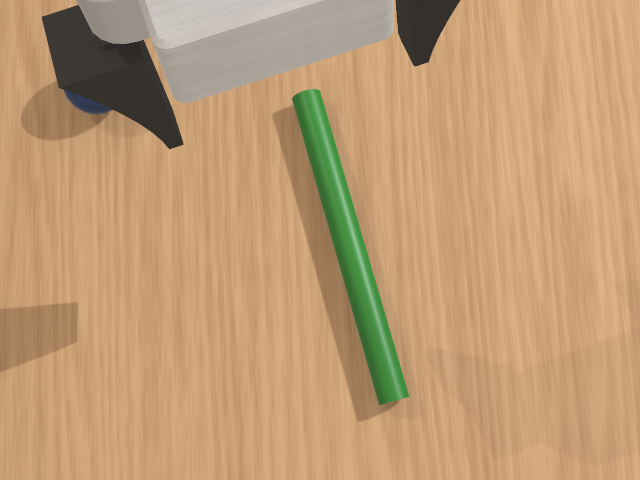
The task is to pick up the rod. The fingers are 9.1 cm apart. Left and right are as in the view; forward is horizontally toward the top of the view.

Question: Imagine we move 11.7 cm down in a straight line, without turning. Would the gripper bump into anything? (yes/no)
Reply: no
